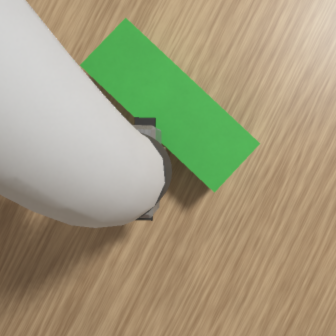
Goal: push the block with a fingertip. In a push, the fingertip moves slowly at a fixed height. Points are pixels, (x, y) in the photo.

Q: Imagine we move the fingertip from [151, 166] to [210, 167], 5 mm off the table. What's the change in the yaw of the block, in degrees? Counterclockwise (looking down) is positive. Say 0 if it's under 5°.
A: 19

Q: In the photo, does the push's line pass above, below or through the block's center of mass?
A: Below it

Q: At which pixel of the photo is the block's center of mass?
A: [171, 107]

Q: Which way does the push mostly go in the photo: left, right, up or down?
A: right
